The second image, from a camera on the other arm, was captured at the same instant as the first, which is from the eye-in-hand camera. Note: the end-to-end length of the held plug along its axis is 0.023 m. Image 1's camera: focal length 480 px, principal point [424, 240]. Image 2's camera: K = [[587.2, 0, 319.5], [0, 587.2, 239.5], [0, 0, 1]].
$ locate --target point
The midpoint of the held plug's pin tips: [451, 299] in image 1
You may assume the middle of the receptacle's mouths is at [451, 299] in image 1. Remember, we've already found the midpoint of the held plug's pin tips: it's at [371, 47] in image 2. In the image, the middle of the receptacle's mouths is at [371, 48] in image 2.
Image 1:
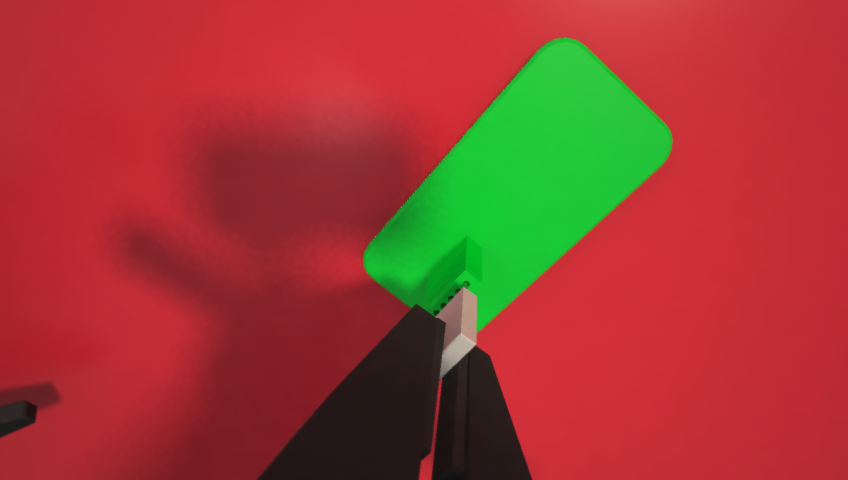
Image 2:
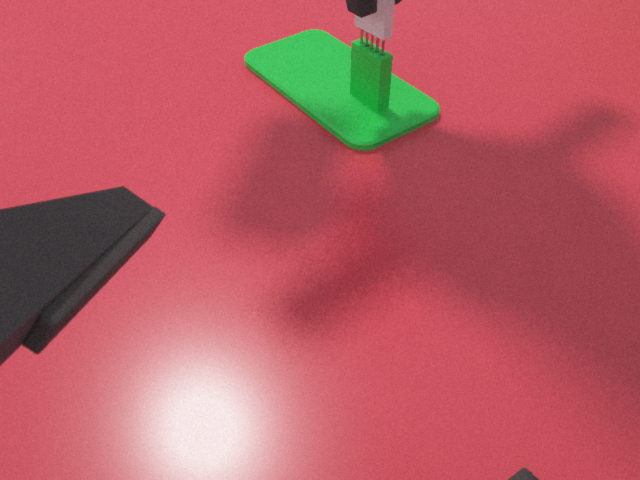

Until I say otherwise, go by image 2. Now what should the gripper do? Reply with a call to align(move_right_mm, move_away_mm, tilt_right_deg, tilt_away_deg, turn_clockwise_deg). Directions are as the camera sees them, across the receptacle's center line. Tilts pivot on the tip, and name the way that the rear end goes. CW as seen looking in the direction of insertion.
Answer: align(0.1, -0.1, 0, 0, 3)
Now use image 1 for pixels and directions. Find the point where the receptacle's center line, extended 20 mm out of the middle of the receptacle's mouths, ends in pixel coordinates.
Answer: [445, 353]
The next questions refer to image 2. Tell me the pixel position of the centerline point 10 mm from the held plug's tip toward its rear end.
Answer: [373, 18]
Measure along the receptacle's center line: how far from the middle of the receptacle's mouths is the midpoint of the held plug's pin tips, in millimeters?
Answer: 0.2 mm
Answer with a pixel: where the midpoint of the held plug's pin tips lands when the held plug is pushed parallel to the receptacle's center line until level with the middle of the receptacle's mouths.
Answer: [371, 48]
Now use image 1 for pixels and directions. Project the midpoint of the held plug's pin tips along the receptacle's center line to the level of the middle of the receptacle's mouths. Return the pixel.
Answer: [451, 298]
